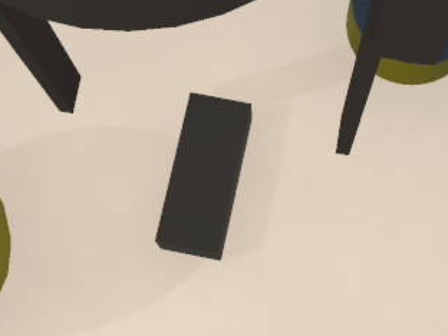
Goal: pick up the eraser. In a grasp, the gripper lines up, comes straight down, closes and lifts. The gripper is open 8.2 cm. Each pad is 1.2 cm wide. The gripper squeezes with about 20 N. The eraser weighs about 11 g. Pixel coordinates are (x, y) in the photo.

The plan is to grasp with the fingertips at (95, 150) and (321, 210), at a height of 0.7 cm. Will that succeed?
Yes
